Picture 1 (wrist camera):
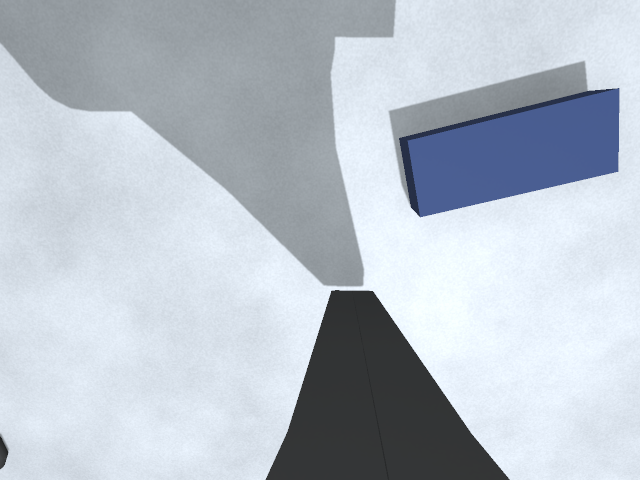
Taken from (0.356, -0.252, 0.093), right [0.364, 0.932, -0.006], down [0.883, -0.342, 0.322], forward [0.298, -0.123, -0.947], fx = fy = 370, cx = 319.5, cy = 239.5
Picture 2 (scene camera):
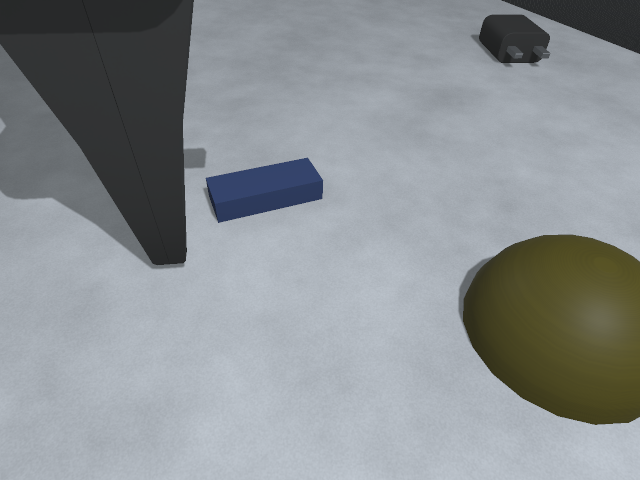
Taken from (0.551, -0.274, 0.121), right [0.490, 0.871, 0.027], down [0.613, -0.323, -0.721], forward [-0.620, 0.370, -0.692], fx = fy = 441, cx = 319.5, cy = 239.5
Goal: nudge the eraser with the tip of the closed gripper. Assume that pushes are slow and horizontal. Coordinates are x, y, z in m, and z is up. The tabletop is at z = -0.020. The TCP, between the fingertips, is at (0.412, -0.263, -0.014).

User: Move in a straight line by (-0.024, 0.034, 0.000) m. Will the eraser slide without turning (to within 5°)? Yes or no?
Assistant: No

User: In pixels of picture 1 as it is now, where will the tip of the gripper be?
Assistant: (433, 191)

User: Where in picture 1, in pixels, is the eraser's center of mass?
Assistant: (504, 154)

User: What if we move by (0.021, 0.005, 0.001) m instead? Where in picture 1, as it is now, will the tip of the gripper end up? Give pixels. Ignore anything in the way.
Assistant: (385, 346)

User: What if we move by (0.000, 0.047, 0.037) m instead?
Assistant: (570, 306)

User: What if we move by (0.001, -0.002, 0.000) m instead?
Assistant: (346, 301)

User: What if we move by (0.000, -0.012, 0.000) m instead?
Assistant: (317, 308)

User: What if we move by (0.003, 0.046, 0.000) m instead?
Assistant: (494, 255)
